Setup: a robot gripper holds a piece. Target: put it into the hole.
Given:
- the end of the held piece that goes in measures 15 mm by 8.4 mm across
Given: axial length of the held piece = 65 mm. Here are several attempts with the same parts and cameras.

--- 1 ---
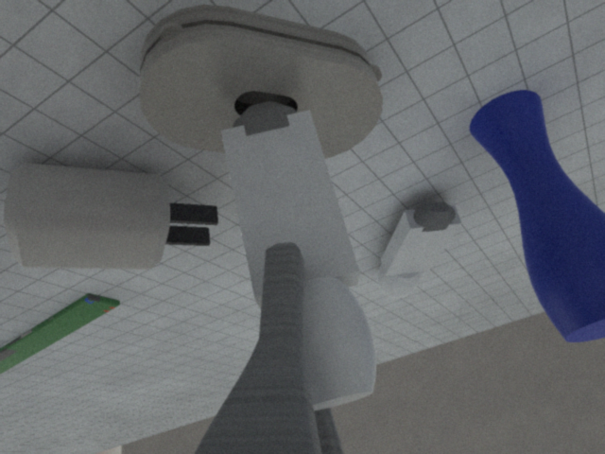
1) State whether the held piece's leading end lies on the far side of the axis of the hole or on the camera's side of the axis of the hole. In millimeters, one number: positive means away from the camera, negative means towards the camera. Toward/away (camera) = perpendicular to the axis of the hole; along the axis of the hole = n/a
-1.2
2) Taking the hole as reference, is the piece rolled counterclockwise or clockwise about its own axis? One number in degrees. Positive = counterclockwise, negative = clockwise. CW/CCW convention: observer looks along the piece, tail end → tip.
26
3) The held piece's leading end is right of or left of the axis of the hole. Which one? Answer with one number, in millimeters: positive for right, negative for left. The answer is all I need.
-1.1
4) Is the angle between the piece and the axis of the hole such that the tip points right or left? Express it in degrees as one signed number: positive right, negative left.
-4
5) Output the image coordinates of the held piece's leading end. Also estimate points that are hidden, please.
(262, 109)
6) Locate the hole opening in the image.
(266, 107)
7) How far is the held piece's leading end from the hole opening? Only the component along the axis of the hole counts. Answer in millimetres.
1.5 mm

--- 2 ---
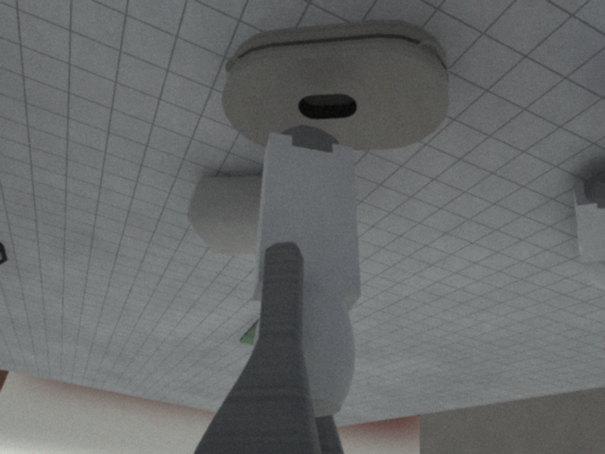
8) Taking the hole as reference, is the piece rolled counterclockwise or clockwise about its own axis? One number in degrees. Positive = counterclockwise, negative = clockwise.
-25
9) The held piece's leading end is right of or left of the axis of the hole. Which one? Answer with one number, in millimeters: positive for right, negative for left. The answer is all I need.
-3.7
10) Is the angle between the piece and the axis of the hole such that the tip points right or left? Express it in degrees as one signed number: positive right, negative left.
-6
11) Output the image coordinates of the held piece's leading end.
(308, 132)
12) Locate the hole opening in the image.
(327, 107)
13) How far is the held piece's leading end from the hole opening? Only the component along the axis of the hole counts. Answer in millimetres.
9.0 mm

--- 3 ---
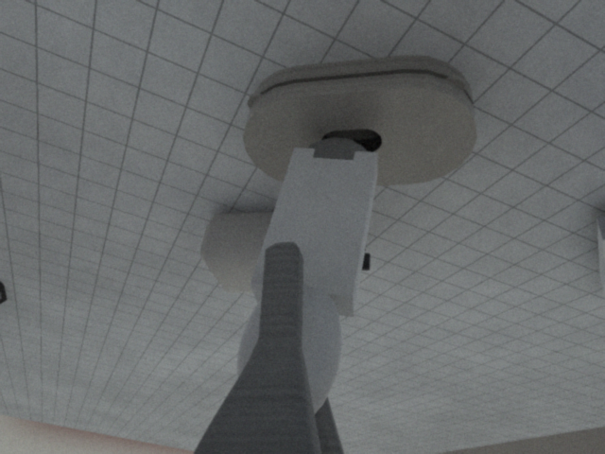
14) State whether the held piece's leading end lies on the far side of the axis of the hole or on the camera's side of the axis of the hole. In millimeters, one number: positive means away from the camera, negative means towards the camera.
-0.2
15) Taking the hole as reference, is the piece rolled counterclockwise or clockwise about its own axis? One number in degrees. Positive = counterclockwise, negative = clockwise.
-4
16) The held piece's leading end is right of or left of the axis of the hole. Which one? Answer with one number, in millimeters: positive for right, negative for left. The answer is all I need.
-2.6
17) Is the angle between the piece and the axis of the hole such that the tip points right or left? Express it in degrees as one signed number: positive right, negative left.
6
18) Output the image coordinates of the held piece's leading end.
(340, 144)
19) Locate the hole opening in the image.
(351, 142)
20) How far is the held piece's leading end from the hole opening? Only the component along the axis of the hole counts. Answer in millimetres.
1.1 mm

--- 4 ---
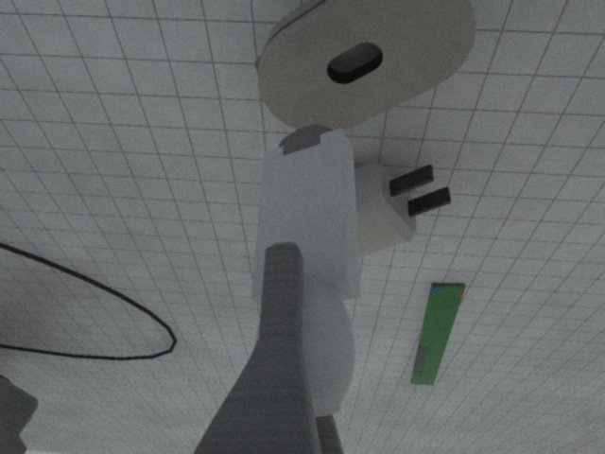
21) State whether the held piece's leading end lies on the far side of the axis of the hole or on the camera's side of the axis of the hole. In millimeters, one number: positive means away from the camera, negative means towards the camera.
7.6
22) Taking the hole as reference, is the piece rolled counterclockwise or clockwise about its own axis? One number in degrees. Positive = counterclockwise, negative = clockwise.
-12
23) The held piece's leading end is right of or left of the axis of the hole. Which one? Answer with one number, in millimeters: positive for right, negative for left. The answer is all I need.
-10.2
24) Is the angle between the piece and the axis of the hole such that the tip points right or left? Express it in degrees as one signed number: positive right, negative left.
-3
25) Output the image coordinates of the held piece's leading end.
(308, 132)
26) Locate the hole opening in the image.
(354, 64)
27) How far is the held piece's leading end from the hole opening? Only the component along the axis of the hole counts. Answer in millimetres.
17.8 mm
